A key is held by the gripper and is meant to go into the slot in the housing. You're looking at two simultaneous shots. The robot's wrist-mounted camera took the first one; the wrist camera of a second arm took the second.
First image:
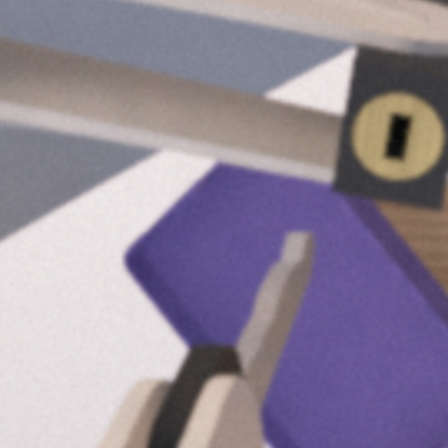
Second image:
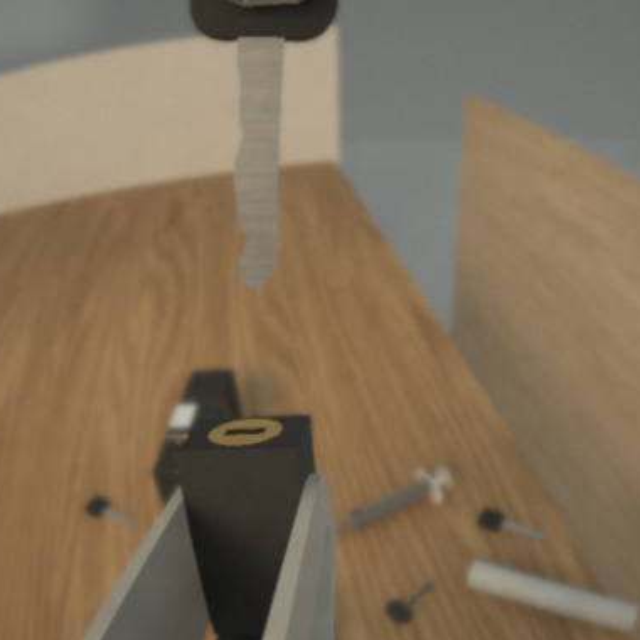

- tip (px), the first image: (304, 239)
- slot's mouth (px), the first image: (397, 137)
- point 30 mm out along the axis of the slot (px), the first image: (378, 227)
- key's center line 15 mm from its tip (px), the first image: (276, 305)
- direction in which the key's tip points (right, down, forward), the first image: [0.07, -0.47, 0.88]
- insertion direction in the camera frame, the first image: [0.00, -0.41, 0.91]
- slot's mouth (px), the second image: (245, 431)
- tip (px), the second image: (254, 287)
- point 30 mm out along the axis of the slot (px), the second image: (225, 242)
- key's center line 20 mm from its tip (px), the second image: (256, 139)
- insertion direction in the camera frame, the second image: [0.04, 0.95, 0.30]
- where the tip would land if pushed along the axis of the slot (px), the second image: (271, 450)
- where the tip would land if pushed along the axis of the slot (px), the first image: (329, 166)
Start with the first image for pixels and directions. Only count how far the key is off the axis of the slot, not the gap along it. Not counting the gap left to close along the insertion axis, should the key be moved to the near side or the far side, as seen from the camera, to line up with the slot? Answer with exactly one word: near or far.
near
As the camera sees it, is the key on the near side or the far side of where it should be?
the far side
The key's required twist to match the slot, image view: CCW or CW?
CW
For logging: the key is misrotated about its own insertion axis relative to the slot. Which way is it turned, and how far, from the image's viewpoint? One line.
counterclockwise 14 degrees
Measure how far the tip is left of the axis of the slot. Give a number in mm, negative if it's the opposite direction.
7.8
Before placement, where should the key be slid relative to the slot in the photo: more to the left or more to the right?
It should be slid more to the right.
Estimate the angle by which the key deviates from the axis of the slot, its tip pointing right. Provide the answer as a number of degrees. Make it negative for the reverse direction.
2
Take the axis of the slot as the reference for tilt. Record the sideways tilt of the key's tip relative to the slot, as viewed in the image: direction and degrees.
Right, 2°
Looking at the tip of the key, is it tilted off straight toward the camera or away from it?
Toward
